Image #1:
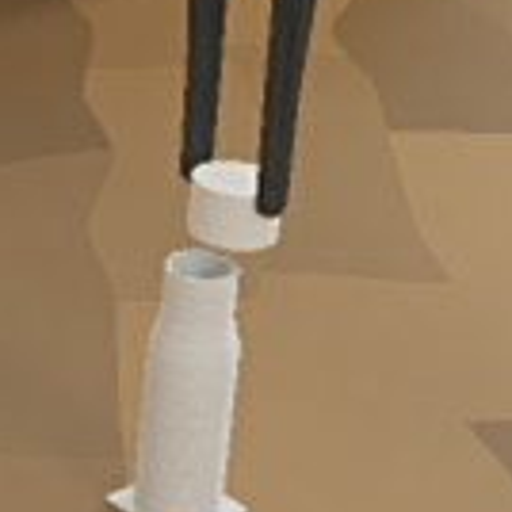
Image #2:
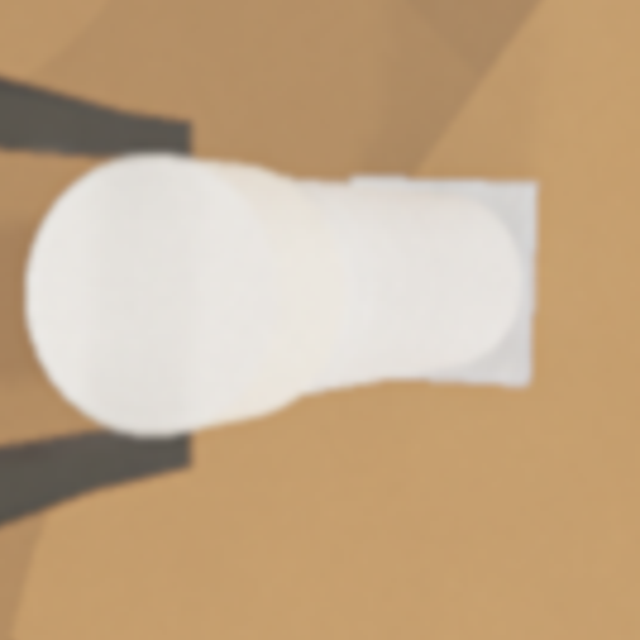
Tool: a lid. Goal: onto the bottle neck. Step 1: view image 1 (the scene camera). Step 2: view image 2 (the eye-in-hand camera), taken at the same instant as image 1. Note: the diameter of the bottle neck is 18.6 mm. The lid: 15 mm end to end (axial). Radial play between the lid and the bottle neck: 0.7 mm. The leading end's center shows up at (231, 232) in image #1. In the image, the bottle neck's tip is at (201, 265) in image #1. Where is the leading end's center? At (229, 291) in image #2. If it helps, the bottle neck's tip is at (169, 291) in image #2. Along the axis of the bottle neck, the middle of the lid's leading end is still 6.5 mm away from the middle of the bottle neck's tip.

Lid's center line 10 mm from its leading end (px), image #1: (236, 196)
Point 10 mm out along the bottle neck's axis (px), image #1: (205, 229)
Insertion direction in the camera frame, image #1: [-0.12, 0.90, 0.41]
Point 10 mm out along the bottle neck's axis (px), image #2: (112, 294)
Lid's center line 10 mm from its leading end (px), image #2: (177, 293)
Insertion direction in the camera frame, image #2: [0.28, 0.00, 0.96]
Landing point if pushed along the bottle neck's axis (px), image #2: (262, 289)
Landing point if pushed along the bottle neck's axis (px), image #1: (228, 255)
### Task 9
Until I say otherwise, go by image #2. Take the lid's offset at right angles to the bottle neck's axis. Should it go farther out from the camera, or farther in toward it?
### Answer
Farther out from the camera, 10 mm.
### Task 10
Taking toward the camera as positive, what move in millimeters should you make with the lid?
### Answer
-10 mm
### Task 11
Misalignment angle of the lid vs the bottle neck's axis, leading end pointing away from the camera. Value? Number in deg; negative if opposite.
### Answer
2
